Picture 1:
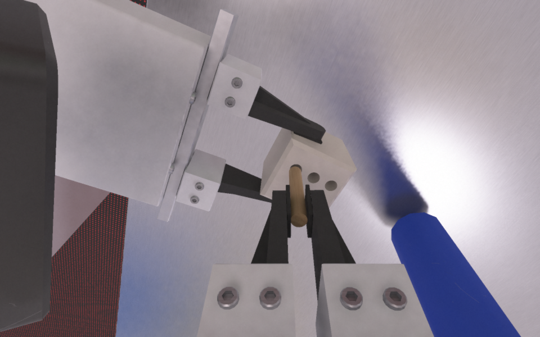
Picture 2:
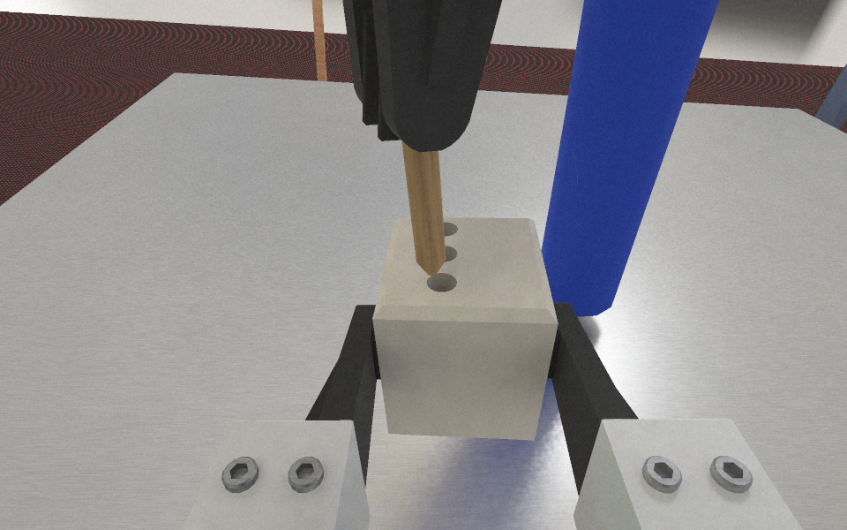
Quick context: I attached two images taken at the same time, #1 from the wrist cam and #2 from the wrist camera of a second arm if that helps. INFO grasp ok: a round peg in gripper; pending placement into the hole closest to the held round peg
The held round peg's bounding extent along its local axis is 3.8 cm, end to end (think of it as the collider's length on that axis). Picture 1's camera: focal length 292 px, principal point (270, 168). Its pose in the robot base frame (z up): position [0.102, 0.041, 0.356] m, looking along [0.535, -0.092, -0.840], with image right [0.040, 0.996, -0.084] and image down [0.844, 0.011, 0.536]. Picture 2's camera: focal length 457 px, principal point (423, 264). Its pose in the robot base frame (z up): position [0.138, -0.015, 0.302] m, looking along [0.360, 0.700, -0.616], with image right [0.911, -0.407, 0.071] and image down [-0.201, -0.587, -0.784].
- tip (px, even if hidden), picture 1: (294, 169)
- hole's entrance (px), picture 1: (295, 169)
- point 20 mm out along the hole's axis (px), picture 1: (298, 194)
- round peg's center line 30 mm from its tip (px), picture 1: (297, 205)
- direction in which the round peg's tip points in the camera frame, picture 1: [0.04, -0.40, 0.91]
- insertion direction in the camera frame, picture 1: [0.03, -0.46, 0.89]
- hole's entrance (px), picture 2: (441, 282)
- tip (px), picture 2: (432, 272)
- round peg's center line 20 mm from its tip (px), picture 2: (422, 170)
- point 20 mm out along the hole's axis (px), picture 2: (440, 183)
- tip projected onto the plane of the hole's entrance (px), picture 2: (432, 287)
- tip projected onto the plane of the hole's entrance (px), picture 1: (294, 165)
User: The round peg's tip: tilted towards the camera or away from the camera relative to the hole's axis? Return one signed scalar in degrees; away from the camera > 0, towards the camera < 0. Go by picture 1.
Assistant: 4
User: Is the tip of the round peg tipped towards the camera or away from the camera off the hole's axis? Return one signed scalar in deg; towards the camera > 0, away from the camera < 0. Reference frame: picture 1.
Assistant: -4
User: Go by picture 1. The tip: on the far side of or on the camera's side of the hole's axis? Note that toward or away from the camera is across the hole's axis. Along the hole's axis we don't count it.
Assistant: camera's side
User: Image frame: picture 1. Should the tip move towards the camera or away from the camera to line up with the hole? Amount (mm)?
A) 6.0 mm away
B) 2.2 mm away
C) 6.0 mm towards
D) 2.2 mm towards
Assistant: B
